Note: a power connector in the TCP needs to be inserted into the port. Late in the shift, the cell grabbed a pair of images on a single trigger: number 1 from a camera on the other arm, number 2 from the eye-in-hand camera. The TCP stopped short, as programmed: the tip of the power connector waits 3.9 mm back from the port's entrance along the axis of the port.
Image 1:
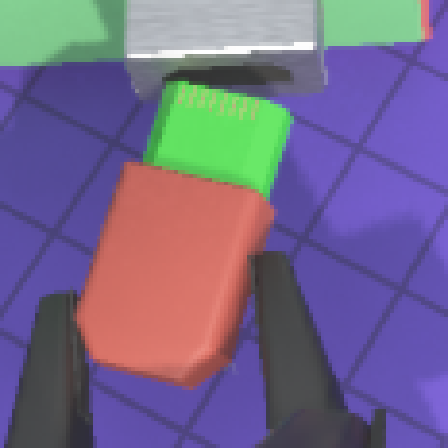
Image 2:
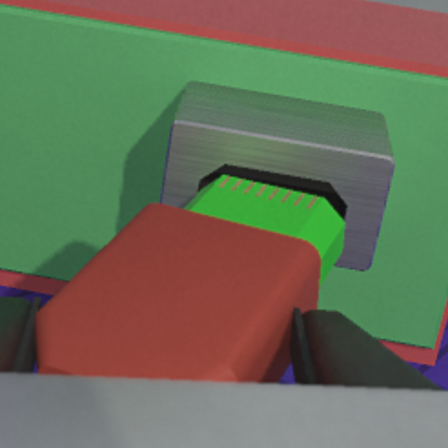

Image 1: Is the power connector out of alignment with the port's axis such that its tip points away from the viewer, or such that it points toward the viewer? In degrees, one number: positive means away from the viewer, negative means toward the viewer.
-10
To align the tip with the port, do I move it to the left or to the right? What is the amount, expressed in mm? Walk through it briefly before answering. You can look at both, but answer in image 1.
Tip at (227, 97), port at (226, 76)
Gap along the axis ≈ 3.9 mm
Pushed straight in, it lands at (227, 76)
Its miss has a component of 0.7 px to the right
Scale that way ≈ 5.97 px/mm
Offset = 0.7 / 5.97 = 0.1 mm
=> left, 0.1 mm
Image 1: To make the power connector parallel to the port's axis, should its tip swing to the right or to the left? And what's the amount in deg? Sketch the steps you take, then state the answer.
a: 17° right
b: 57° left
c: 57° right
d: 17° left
Tip at (227, 97)
30 mm back along its center line: (175, 267)
If it were straight, that would be at (229, 265)
The difference has a component of 54.5 px to the left
At about 6.19 px/mm, that's 54.5 / 6.19 = 8.8 mm
Its rear end leans asin(8.8 / 30) = 17° that way, so its tip points to the right
=> d
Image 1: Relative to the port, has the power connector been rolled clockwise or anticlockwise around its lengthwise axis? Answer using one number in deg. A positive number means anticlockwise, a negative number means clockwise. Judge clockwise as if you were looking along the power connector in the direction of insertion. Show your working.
Across its tip, its midline runs from (168, 84) to (287, 110)
Matched to the port, that would run from (167, 82) to (288, 112)
So it's rolled about 6° anticlockwise
=> 6
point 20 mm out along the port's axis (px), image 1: (227, 185)
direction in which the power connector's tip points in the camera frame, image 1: [0.26, -0.93, 0.26]
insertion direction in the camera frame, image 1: [-0.05, -0.91, 0.41]
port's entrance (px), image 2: (272, 197)
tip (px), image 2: (272, 209)
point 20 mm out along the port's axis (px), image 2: (267, 260)
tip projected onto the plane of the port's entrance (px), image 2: (272, 198)
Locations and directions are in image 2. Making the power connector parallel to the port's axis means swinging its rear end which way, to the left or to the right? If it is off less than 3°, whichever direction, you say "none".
right
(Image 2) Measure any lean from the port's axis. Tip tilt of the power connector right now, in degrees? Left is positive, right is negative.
-19°
